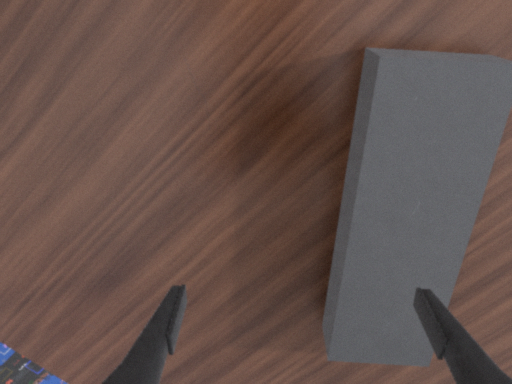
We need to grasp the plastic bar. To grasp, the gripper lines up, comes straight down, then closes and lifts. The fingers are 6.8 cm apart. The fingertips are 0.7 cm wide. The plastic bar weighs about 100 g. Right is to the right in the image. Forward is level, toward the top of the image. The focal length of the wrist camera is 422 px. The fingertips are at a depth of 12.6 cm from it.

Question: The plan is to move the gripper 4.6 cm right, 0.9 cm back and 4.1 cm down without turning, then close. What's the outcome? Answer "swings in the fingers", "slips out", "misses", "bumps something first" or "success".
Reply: success

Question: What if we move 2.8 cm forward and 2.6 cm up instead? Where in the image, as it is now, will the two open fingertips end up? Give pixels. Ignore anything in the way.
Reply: (156, 266) and (473, 270)
